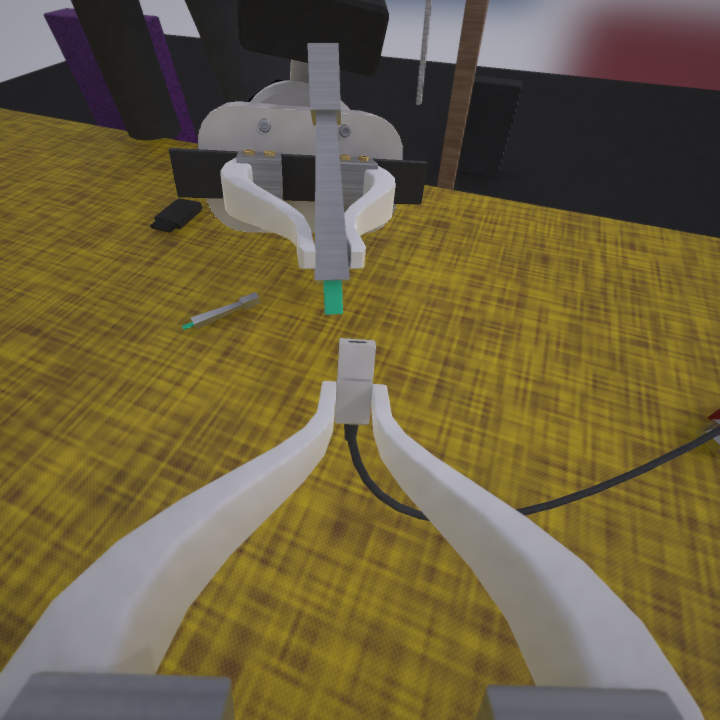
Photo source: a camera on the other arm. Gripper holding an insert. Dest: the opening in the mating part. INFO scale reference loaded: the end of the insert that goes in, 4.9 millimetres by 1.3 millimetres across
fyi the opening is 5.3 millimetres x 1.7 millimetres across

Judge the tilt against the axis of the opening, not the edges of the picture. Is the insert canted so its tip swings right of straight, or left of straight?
Right
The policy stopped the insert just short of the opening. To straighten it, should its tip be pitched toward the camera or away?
Its tip should be pitched away from the camera.
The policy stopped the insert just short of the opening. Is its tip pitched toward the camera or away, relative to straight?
Its tip is pitched toward the camera.
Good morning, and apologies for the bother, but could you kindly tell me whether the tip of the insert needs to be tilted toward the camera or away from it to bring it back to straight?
Away
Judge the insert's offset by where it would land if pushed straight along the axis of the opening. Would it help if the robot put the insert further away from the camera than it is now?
Yes
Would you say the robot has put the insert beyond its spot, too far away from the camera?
No
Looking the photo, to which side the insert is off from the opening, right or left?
Left
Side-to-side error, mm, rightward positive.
-7 mm
